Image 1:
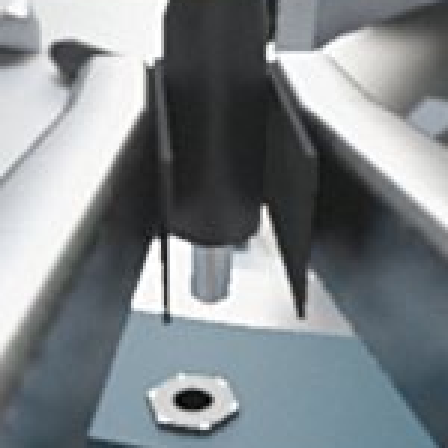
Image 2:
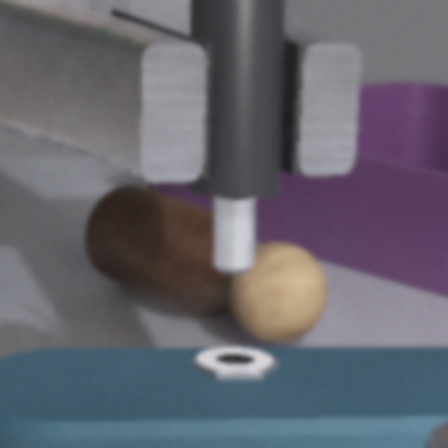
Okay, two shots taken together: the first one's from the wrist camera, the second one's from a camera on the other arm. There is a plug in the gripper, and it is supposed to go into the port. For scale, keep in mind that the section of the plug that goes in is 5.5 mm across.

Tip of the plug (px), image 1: [210, 297]
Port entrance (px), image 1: [192, 400]
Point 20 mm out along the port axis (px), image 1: [195, 270]
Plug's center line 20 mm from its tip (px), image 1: [213, 155]
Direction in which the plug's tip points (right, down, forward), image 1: [0.02, 0.93, 0.36]
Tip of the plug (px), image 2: [233, 270]
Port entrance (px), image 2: [234, 359]
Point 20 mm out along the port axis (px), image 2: [238, 220]
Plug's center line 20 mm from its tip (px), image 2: [235, 122]
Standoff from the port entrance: 14.0 mm
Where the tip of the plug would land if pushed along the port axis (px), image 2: [230, 367]
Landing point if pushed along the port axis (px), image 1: [207, 385]

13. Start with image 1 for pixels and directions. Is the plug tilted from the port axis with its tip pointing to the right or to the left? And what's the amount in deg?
0.1° left

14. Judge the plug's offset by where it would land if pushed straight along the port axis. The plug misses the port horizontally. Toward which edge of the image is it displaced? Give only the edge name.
right

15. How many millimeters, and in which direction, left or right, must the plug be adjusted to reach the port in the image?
1.9 mm, left

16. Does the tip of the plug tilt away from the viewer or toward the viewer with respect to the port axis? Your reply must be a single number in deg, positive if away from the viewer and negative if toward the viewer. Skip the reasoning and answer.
+1.7

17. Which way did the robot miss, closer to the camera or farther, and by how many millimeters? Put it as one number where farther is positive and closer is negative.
+3.5 mm

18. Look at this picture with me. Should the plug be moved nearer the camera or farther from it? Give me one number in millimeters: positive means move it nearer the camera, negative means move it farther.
+3.5 mm
